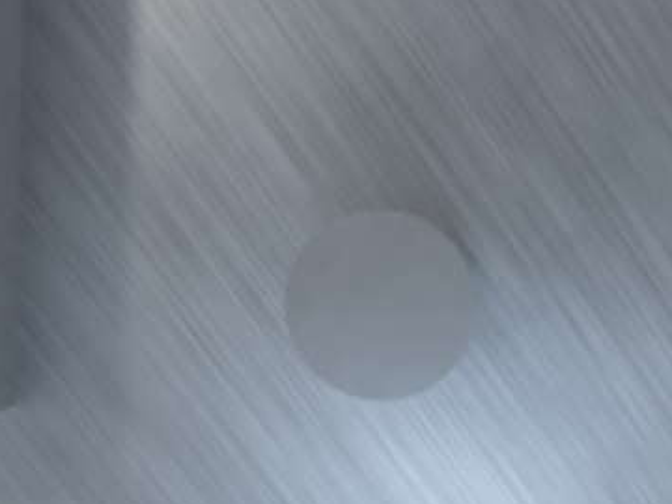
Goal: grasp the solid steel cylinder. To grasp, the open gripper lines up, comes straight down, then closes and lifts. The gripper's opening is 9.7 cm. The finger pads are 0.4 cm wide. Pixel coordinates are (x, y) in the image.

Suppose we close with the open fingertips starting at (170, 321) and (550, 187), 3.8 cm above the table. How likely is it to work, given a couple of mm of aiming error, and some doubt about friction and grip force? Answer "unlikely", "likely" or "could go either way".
could go either way
